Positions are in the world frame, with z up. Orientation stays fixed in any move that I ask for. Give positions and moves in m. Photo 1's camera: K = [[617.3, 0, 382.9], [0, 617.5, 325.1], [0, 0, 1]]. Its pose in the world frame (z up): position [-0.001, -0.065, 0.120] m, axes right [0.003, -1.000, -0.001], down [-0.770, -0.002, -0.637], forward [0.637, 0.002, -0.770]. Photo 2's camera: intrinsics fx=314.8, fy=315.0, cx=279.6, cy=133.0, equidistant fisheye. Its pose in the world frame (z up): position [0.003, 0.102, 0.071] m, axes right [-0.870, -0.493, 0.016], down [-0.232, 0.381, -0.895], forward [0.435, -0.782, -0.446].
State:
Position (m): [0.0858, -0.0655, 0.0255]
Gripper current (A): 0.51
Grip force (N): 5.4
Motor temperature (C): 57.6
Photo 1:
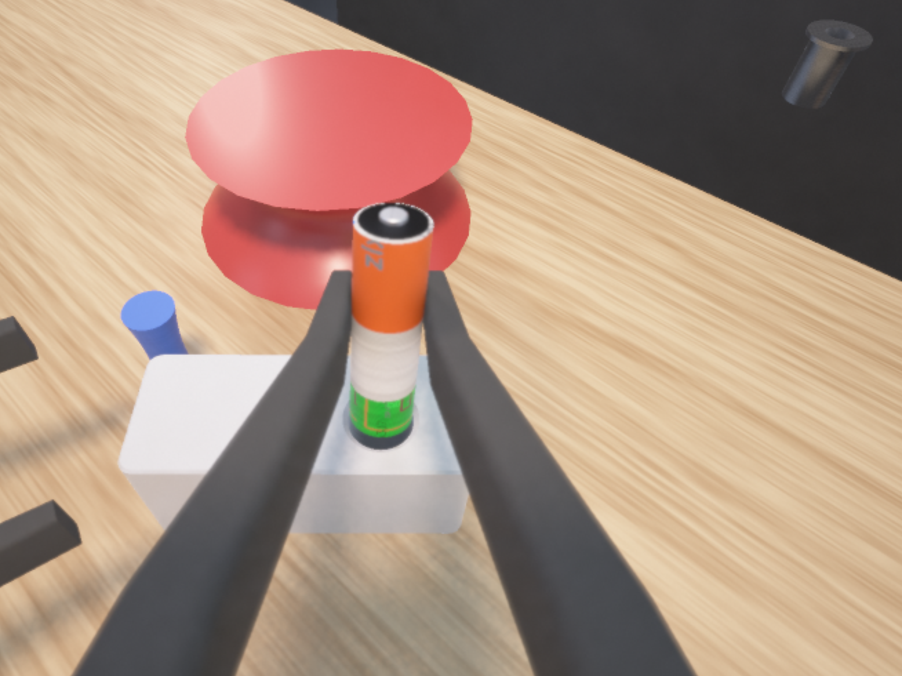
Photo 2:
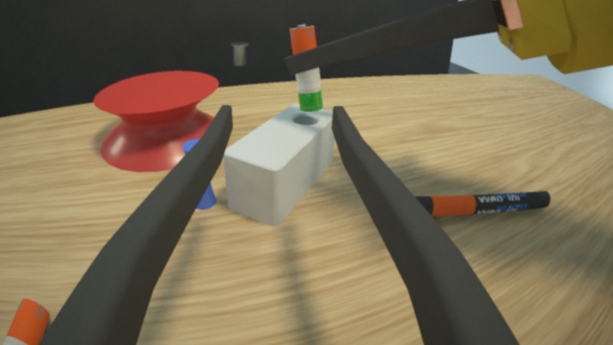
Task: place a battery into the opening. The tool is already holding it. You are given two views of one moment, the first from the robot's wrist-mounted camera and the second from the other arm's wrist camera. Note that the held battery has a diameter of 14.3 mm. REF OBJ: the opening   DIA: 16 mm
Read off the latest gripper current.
0.51 A
